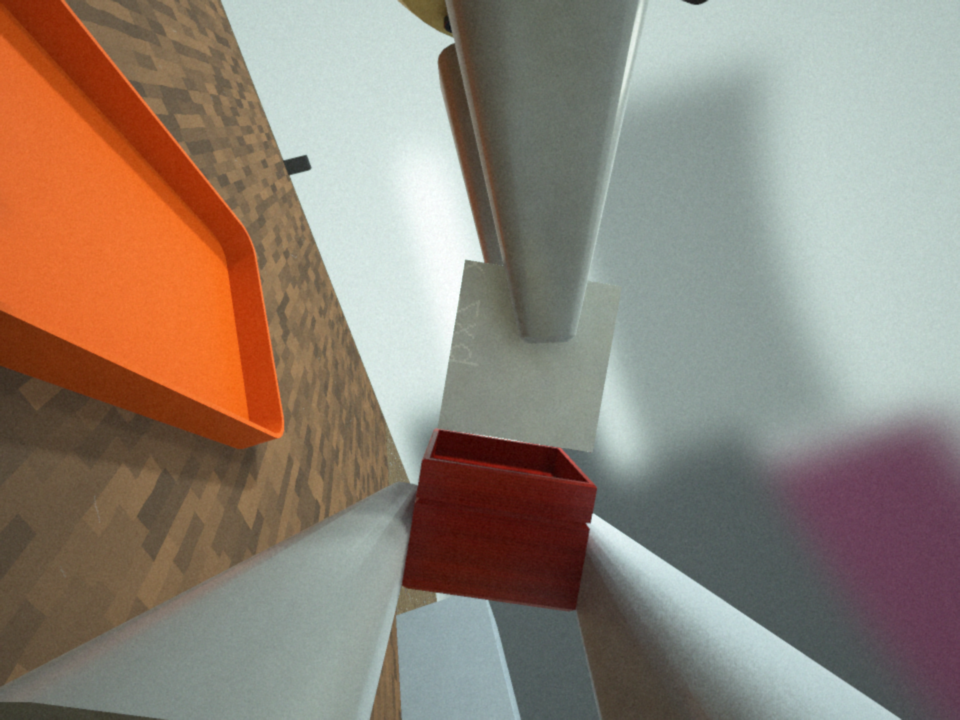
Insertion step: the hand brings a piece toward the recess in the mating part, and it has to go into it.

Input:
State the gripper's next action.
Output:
It's lined up and straight, so guide it straight in.
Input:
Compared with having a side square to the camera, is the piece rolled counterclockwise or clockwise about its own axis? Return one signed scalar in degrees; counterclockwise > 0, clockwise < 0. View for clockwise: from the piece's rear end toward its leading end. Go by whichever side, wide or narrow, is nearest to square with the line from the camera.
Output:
7
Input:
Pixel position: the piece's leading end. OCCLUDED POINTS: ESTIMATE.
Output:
[508, 426]
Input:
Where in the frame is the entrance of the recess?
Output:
[503, 452]
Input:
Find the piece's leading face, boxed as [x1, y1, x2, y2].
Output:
[437, 407, 592, 452]
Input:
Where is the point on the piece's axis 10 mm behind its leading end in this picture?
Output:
[516, 380]
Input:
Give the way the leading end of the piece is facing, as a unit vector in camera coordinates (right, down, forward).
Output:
[-0.16, 0.99, 0.04]
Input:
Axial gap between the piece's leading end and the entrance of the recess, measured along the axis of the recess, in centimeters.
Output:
0.55 cm
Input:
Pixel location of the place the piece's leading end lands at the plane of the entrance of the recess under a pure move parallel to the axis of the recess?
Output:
[504, 452]
